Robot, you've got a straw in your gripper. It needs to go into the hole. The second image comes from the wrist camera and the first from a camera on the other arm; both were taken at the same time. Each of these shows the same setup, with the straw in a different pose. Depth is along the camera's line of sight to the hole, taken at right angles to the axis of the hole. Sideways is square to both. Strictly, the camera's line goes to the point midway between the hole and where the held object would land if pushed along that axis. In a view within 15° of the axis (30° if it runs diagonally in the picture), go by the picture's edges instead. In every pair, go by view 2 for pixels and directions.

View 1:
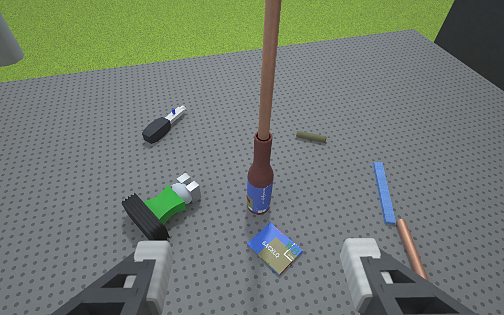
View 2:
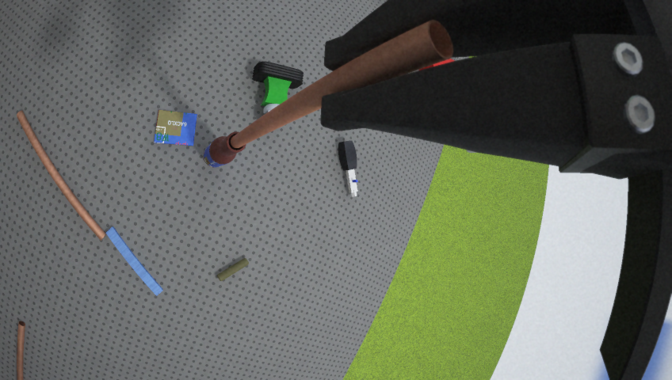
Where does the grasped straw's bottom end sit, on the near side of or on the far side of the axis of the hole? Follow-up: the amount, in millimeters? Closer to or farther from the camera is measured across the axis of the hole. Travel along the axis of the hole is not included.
0.0 mm

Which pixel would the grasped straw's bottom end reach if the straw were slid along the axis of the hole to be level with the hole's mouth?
x=236, y=141

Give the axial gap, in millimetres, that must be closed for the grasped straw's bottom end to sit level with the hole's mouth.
0.1 mm

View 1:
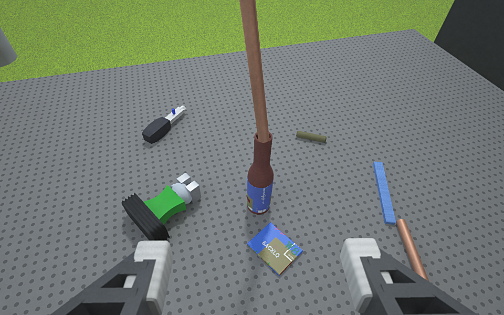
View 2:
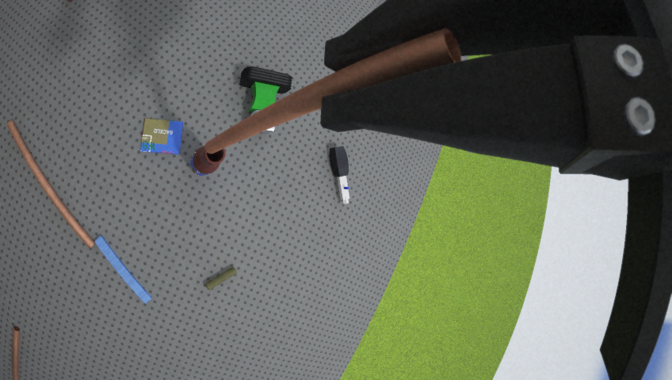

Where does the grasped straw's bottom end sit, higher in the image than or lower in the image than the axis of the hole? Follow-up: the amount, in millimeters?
higher, 3.8 mm

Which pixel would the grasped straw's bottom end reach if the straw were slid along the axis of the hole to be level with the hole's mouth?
x=210, y=147

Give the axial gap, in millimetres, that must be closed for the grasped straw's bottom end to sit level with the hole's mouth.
2.0 mm
